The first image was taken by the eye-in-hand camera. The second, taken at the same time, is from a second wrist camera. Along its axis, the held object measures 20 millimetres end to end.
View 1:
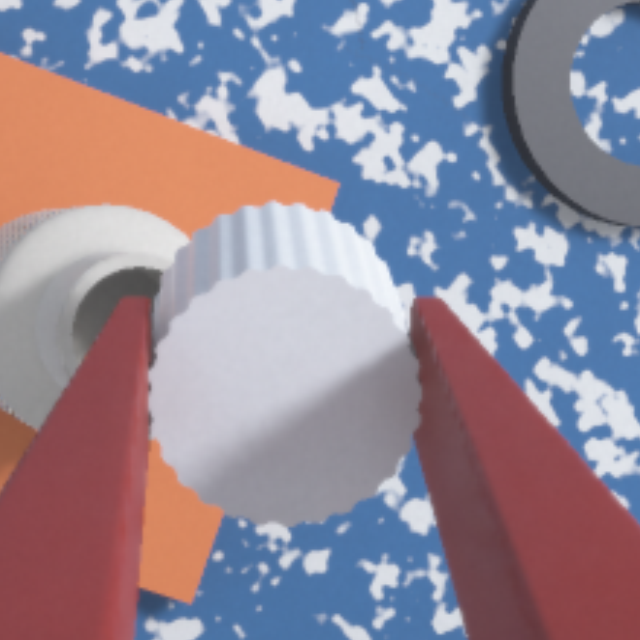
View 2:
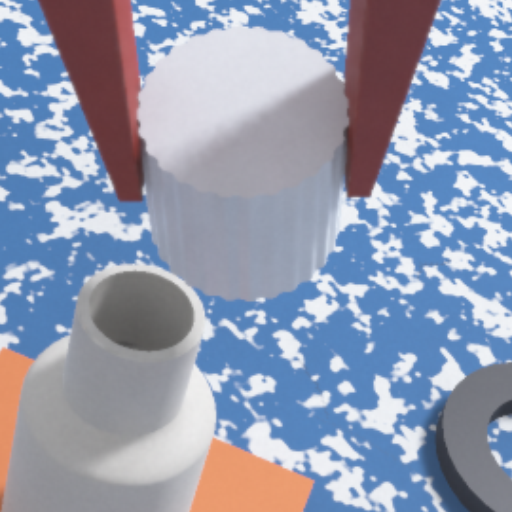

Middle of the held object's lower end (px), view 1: (276, 321)
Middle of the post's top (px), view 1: (139, 334)
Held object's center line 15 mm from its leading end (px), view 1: (282, 376)
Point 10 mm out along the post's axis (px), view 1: (160, 339)
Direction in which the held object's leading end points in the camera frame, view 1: [0.00, -0.23, 0.97]
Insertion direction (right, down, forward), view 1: [-0.22, 0.02, 0.98]
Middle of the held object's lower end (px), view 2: (244, 217)
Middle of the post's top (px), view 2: (141, 309)
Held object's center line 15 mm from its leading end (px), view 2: (243, 139)
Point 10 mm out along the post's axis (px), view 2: (156, 249)
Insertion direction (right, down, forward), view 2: [-0.18, 0.75, 0.63]
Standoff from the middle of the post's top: 1.52 cm
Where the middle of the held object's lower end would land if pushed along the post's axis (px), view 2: (218, 309)
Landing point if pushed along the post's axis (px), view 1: (235, 315)

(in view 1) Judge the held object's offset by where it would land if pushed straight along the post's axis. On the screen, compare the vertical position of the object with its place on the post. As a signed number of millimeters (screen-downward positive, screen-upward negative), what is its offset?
-1.7 mm

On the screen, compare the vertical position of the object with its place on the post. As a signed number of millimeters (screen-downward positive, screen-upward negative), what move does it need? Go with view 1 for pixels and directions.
+1.7 mm

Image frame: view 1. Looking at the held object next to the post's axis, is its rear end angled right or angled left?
Left

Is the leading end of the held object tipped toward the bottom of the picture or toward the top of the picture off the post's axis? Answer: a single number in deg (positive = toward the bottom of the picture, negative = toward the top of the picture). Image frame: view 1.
-15

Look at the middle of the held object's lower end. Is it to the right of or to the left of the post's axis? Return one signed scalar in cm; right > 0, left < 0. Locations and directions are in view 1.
0.90

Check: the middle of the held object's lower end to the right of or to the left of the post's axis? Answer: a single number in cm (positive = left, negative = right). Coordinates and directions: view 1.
-0.90

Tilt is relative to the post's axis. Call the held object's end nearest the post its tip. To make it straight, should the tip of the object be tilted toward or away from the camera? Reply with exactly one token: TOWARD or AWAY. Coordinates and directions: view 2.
TOWARD

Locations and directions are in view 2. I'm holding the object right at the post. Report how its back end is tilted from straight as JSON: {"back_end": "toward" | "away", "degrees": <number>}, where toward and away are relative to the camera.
{"back_end": "toward", "degrees": 17}
